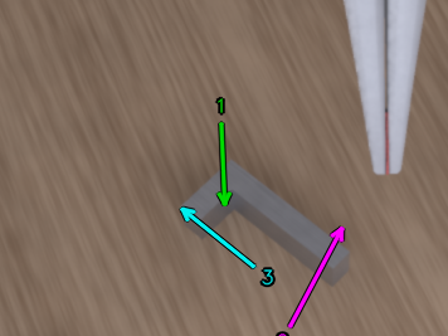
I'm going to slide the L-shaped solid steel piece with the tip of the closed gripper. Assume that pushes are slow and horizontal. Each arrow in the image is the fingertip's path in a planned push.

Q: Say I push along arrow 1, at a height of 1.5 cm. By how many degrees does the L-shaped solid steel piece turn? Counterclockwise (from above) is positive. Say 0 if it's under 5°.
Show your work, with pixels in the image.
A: The push goes from (221, 123) to (224, 203).
In the image, it goes mostly down.
The center of mass is at (264, 219).
The push's line passes left of the center of mass.
Pushing down, left of the center of mass, turns it counterclockwise.
Answer: 14
